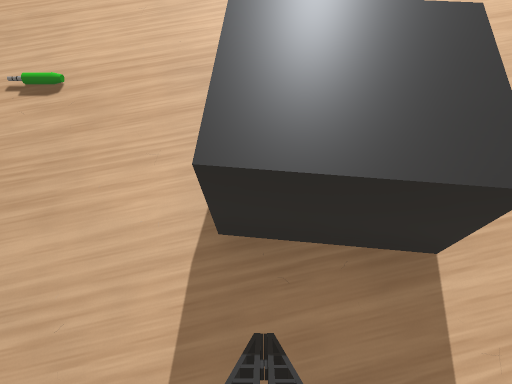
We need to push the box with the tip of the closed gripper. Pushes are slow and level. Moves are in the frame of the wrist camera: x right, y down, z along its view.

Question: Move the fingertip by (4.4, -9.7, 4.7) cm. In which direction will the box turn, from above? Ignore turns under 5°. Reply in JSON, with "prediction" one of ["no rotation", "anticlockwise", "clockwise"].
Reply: {"prediction": "no rotation"}
